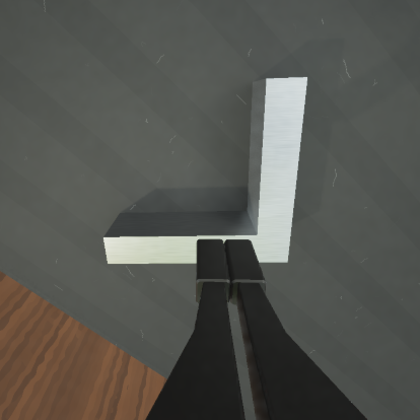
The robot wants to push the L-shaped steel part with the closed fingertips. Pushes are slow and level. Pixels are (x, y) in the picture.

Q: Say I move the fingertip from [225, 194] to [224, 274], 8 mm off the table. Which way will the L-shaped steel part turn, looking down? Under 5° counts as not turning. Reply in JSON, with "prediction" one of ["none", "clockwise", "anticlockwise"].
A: {"prediction": "none"}
